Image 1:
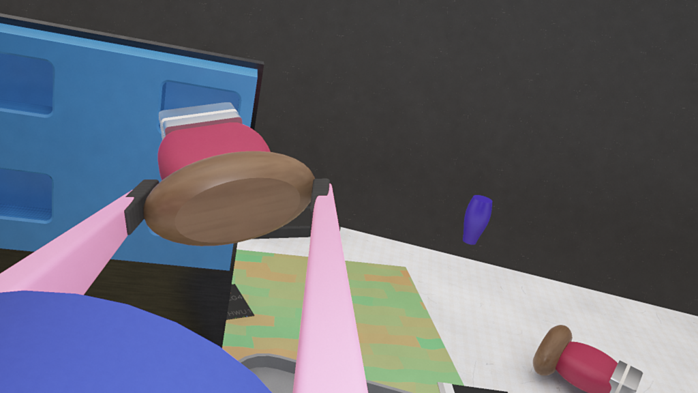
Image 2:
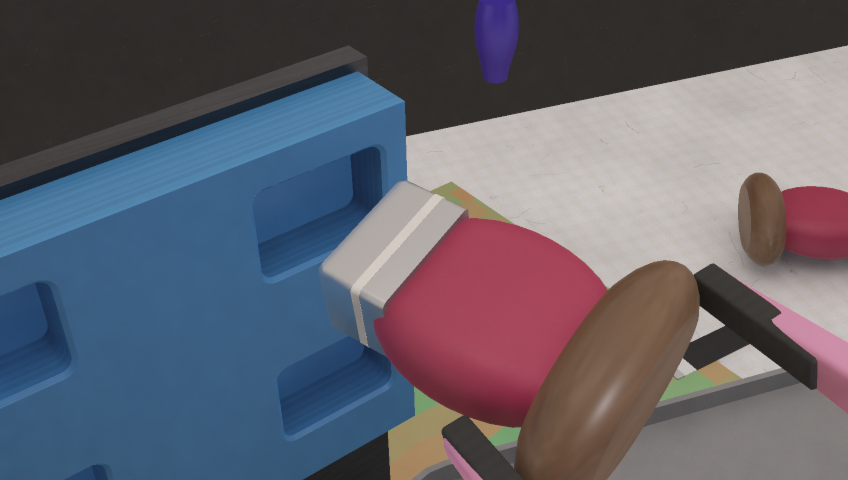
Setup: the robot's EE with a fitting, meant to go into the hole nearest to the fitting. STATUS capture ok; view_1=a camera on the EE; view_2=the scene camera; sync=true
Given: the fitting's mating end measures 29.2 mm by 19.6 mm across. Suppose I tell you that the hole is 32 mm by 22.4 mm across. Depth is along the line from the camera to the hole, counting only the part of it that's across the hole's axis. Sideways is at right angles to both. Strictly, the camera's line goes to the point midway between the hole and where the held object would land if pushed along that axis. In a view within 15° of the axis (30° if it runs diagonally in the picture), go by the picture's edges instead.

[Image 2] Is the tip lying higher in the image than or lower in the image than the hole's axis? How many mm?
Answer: Lower, 0.5 mm
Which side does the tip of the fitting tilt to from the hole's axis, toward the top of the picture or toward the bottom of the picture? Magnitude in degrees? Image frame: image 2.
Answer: Down, 11 deg
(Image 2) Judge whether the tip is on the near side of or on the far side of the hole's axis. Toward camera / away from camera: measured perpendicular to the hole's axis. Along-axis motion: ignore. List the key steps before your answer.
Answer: Image 2: tip at (365,250), hole at (324,214)
Image 1: tip at (197,127), hole at (199,113)
Let g be the gap along the axis, d the offset away from image 2's camera, and s the offset downward in image 2
s ≈ 0.5 mm
In image 2 it looks 11.4 mm out along the axis: 0.71 g + 0.71 d = 11.4
In image 1 it looks 1.2 mm across the axis (right is positive): 0.73 d - 0.68 s = 1.2
Solving: g = 13.9 mm, d = 2.1 mm
=> Far side
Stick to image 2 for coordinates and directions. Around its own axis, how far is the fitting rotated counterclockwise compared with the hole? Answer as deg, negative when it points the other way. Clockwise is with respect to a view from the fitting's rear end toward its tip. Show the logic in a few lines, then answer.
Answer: Across its tip, its midline runs from (323,296) to (404,208)
Matched to the hole, that would run from (322,286) to (404,217)
So it's rolled about 12° counterclockwise
=> +12
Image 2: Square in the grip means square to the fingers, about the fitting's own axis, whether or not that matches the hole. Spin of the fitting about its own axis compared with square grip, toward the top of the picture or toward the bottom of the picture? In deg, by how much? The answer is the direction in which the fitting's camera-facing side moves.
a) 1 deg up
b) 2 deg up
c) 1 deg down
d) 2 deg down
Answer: b
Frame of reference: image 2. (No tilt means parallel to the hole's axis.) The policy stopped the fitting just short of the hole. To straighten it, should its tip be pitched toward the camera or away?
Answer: Its tip should be pitched away from the camera.
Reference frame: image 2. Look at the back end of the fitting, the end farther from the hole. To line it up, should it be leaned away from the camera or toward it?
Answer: Toward it
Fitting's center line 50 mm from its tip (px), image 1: (228,187)
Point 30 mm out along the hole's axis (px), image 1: (192,133)
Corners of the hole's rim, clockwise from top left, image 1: (162,81), (239,94), (233,143), (158,132)
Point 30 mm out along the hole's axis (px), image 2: (407,282)
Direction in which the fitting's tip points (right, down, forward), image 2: [-0.82, -0.41, 0.40]
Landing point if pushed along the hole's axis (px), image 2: (328,220)
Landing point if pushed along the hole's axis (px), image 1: (200,118)
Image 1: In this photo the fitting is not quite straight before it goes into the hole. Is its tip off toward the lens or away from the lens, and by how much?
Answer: Toward the lens, 3°
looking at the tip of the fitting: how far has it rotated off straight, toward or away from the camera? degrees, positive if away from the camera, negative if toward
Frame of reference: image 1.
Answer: -3°
